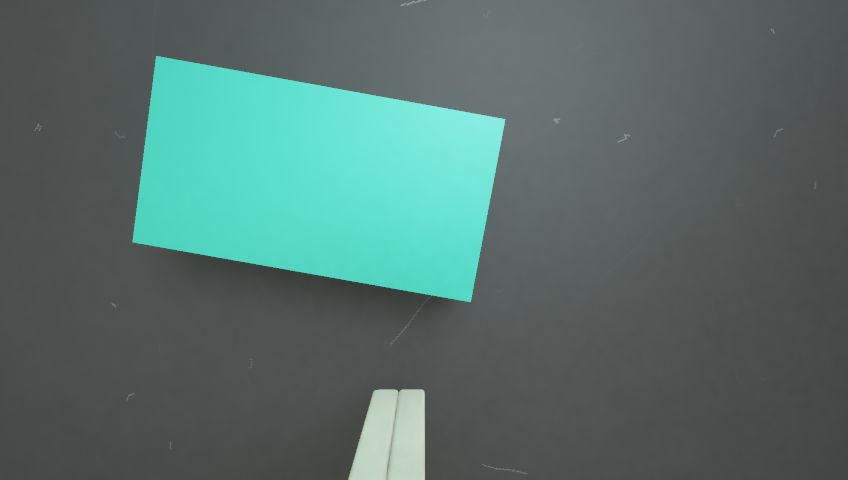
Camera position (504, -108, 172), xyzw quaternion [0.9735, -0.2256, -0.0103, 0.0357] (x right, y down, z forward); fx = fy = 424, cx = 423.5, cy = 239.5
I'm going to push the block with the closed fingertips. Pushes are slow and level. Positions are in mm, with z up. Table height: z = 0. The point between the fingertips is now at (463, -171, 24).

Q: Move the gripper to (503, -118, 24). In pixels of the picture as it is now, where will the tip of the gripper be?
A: (436, 236)

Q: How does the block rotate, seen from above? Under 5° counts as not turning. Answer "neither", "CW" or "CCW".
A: CCW

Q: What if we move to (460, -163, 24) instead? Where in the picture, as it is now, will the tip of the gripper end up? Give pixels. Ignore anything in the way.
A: (383, 401)

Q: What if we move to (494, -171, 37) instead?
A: (484, 395)

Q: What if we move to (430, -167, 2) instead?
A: (327, 416)

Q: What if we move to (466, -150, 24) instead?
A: (380, 361)

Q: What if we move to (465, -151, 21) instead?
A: (381, 362)
